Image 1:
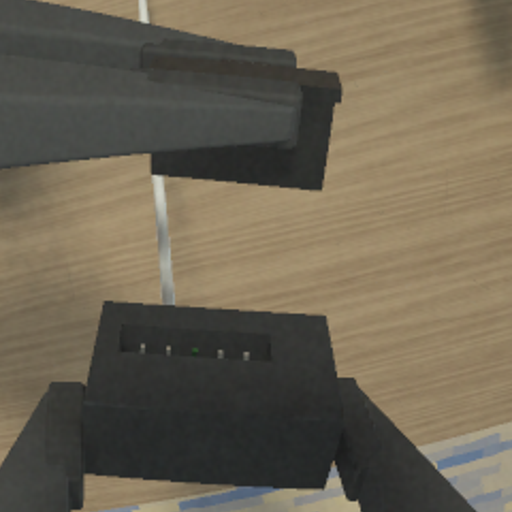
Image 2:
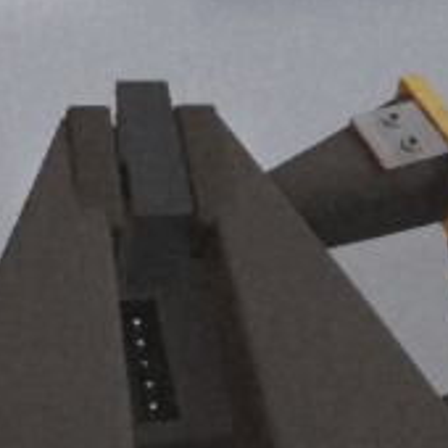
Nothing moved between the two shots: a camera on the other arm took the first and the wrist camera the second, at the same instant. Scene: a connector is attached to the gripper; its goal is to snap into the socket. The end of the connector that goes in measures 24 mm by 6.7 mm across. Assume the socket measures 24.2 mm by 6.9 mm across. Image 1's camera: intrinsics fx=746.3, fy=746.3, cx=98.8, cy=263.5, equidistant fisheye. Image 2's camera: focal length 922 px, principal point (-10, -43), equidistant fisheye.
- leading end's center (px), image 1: (236, 173)
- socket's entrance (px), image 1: (195, 342)
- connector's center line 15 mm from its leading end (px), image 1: (245, 73)
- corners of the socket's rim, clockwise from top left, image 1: (122, 324), (269, 334), (271, 361), (117, 351)
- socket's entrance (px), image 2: (146, 358)
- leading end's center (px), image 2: (140, 222)
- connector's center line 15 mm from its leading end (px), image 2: (152, 143)
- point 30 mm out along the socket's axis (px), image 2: (170, 235)
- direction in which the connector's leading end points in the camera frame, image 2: [0.01, 0.86, 0.52]
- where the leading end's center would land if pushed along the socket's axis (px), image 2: (122, 339)
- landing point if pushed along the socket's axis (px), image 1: (220, 331)
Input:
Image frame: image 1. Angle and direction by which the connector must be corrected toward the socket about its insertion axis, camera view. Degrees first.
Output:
4° counterclockwise
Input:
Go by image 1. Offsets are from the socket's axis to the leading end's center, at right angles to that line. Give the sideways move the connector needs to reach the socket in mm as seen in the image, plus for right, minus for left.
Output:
-4 mm
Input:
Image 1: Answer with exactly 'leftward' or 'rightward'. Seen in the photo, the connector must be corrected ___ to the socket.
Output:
leftward
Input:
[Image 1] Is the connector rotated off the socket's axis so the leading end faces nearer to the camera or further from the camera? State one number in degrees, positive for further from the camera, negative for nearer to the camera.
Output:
0
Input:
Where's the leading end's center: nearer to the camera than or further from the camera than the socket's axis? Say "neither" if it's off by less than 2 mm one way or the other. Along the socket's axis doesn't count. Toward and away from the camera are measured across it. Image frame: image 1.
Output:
further
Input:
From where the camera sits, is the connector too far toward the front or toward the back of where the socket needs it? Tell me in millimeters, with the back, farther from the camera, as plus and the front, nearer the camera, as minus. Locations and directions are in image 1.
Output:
+3 mm
